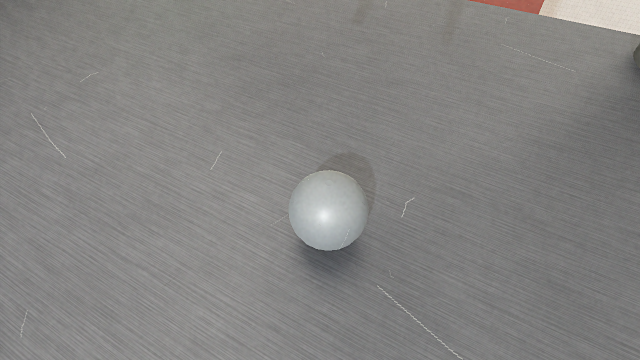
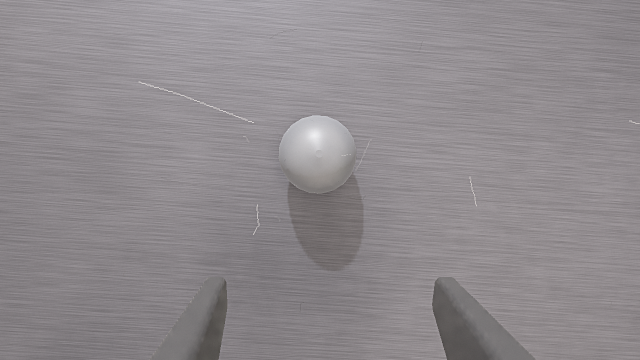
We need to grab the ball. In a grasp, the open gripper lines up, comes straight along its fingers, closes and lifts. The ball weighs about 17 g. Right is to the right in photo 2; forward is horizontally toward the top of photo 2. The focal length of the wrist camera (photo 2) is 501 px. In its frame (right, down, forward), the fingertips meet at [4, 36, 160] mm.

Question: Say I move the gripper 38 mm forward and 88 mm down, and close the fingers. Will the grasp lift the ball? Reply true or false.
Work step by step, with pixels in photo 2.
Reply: Open fingertips: [252, 169] and [386, 170]
Their height above the table: 19 mm
Way in: clear.
The fingers overlap it by 16 mm from their tips.
Width at the pads: 36 mm
Once gripped, the pads press on it about 20° from head-on.
Weight: about 17 g
Center of mass: [317, 154]
The pads can hold that.
Answer: true

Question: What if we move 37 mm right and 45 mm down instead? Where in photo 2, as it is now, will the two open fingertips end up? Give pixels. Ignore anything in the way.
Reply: [333, 264] and [492, 264]

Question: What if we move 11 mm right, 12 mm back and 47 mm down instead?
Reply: [269, 293] and [428, 293]

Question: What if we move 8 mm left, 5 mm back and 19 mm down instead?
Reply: [212, 292] and [397, 292]

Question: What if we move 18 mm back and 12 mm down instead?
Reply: [232, 335] and [423, 334]
